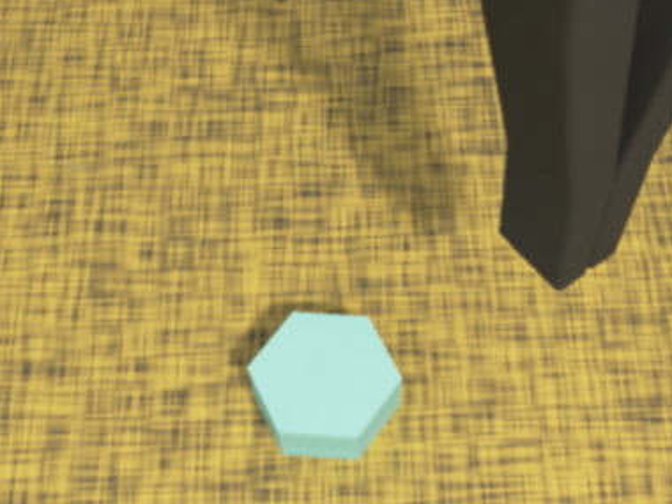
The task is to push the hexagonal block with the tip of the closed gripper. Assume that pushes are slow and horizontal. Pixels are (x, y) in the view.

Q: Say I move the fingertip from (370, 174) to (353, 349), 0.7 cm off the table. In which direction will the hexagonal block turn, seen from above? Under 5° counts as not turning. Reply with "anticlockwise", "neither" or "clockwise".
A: clockwise
